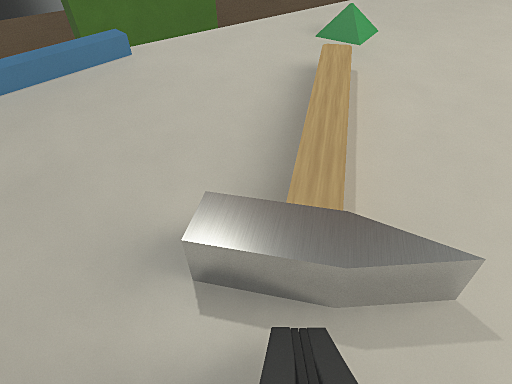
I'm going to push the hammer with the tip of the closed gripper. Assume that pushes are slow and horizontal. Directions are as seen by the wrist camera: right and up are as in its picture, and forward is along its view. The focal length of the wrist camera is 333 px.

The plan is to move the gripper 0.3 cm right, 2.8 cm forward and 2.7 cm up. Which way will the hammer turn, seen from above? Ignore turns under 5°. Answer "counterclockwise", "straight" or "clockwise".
straight

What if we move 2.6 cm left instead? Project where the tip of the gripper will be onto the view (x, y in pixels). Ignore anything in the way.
(216, 342)
